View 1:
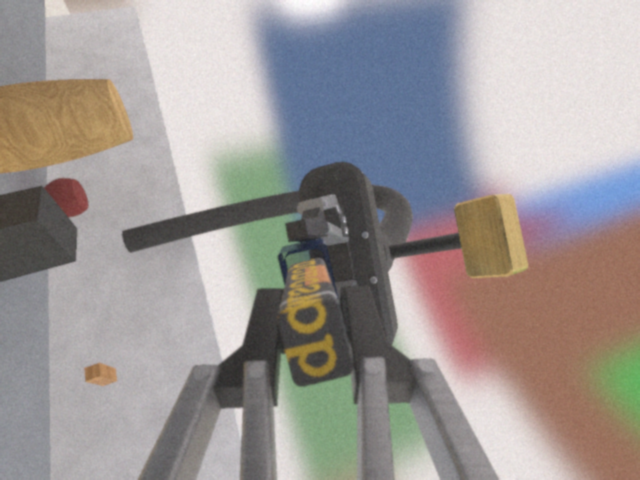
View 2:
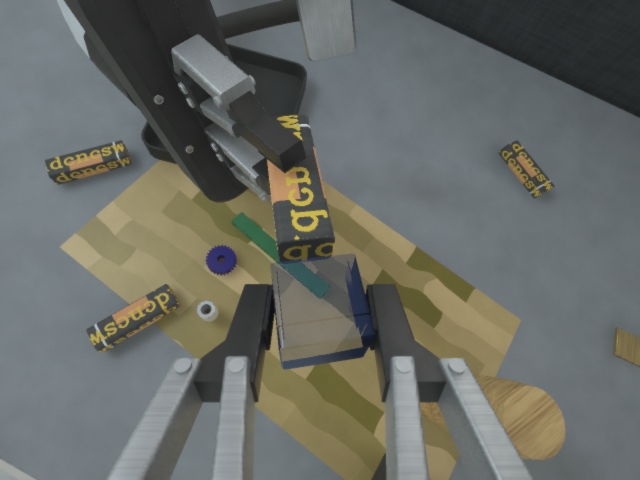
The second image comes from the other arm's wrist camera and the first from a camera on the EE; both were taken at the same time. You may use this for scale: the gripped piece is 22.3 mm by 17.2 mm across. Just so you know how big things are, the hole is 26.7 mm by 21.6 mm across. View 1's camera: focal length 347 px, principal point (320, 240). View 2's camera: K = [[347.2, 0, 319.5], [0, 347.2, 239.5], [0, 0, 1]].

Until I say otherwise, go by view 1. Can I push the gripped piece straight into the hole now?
Yes. It's lined up and straight, so guide it straight in.
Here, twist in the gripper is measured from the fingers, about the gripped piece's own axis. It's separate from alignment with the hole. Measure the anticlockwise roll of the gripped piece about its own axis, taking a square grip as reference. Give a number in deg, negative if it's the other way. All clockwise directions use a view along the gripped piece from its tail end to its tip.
+12
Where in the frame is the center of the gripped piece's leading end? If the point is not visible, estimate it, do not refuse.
(310, 283)
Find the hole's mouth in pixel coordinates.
(308, 277)
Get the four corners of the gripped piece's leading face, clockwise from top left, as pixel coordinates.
(288, 265), (322, 257), (332, 300), (299, 308)
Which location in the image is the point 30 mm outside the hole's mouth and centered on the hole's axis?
(308, 292)
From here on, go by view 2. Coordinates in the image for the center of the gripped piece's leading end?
(306, 251)
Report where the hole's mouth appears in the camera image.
(312, 274)
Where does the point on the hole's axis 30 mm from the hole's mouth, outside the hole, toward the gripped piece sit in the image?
(301, 213)
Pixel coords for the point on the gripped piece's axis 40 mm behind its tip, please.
(293, 176)
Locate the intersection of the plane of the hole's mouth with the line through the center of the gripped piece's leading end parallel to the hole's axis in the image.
(310, 273)
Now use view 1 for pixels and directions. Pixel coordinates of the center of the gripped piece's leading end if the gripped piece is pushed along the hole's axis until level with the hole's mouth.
(310, 278)
